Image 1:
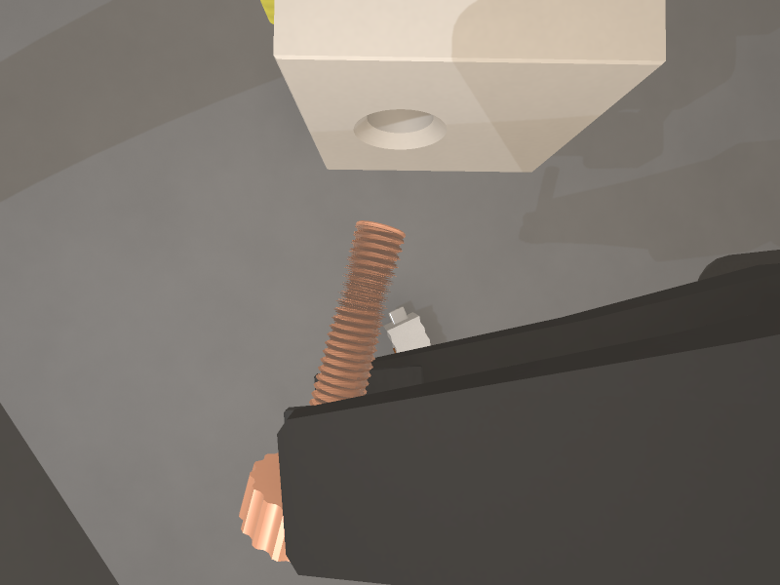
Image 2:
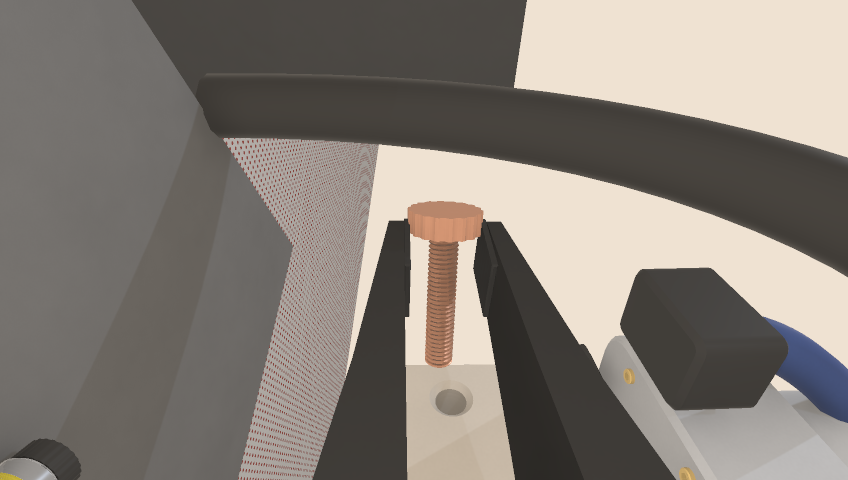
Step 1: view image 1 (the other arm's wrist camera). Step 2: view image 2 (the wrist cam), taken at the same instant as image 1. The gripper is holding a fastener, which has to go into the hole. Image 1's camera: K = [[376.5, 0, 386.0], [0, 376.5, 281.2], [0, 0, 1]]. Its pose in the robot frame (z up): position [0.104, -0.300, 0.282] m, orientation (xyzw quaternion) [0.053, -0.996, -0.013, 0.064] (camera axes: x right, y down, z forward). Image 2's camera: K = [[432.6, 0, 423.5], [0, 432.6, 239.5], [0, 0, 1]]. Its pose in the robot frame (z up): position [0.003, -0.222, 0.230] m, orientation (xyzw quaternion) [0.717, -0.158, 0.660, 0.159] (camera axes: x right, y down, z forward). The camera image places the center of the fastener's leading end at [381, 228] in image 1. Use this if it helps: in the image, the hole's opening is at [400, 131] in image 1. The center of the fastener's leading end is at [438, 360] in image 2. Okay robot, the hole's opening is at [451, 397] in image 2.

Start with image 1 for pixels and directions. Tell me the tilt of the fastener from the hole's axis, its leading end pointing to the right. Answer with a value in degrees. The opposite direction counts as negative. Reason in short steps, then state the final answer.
Leading end at [381, 228]
20 mm back along its center line: [348, 357]
If it were straight, that would be at [379, 361]
The difference has a component of 31.2 px to the left
At about 6.71 px/mm, that's 31.2 / 6.71 = 4.6 mm
Its tail end leans asin(4.6 / 20) = 13° that way, so its leading end points to the right
Answer: 13
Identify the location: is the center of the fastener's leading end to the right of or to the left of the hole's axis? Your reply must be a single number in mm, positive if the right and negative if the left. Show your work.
Leading end at [381, 228], hole at [400, 131]
Gap along the axis ≈ 12.8 mm
Pushed straight in, it lands at [382, 143]
Its miss has a component of 17.3 px to the left
Scale that way ≈ 6.85 px/mm
Offset = 17.3 / 6.85 = 2.5 mm
Answer: -2.5
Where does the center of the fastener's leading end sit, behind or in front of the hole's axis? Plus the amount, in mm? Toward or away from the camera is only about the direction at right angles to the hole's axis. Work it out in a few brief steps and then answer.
Image 1: leading end at [381, 228], hole at [400, 131]
Image 2: leading end at [438, 360], hole at [451, 397]
Let g be the gap along the axis, d the offset away from image 1's camera, and s the offset to the right in image 1
s ≈ -2.5 mm
In image 1 it looks 13.5 mm out along the axis: 0.92 g + 0.4 d + 0.01 s = 13.5
In image 2 it looks -4.7 mm across the axis (right is positive): -0.98 d + 0.19 s = -4.7
Solving: g = 12.8 mm, d = 4.3 mm
Answer: behind, 4.3 mm
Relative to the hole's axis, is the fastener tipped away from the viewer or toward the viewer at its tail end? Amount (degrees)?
0 degrees
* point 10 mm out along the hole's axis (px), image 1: [399, 202]
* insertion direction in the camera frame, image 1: [0.01, -1.00, 0.03]
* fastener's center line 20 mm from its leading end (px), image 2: [441, 296]
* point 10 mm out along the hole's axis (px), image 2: [453, 374]
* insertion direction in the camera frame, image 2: [-0.04, 0.86, 0.52]
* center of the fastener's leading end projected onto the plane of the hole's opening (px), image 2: [436, 390]
